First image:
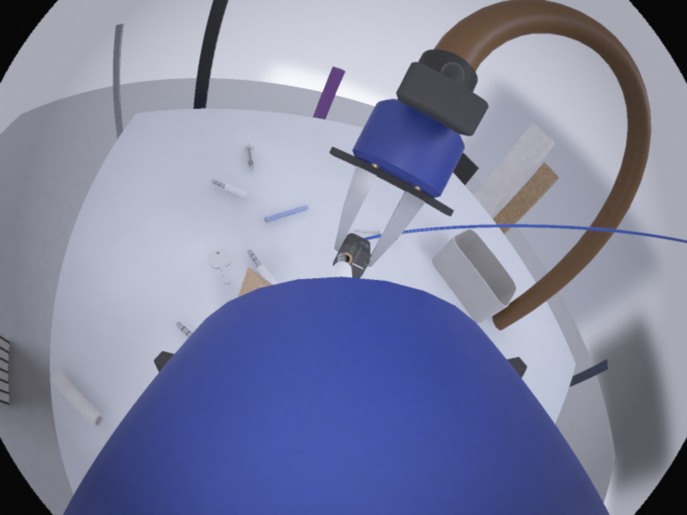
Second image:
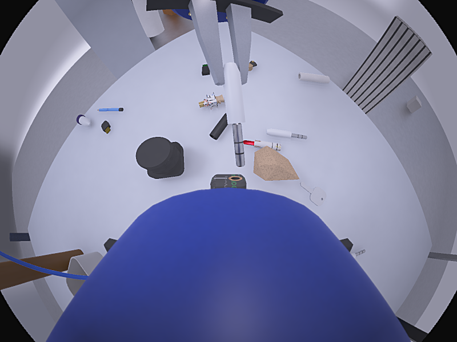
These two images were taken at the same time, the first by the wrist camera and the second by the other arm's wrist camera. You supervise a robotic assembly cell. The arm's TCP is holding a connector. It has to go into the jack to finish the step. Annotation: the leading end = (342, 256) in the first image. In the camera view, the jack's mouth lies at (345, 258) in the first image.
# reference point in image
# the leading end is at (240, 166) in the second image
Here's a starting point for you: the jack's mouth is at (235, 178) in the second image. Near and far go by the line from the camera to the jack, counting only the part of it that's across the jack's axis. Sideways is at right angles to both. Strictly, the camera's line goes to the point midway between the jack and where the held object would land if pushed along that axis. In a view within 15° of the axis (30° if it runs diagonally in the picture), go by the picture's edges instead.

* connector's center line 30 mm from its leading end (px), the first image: (342, 270)
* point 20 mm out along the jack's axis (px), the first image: (342, 267)
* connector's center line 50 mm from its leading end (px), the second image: (233, 93)
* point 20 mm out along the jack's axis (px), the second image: (235, 151)
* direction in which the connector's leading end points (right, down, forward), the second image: [0.11, 0.94, 0.33]
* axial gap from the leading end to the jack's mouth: 10.4 mm
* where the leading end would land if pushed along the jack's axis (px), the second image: (240, 180)
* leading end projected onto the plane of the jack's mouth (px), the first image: (343, 252)
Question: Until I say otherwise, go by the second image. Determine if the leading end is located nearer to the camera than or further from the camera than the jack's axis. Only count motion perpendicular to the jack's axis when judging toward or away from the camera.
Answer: nearer
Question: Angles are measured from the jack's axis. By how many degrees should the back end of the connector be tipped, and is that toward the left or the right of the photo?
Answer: 6.0°, toward the right.
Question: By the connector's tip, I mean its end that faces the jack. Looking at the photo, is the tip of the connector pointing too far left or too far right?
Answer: It's pointing too far right.
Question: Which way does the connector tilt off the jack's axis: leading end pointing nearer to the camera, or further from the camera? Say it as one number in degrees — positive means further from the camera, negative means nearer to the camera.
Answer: 3.1
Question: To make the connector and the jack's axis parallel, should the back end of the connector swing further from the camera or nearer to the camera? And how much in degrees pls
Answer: further, 3.1°
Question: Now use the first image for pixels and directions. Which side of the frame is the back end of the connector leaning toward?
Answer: Right
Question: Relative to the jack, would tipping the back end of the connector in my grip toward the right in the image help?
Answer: No
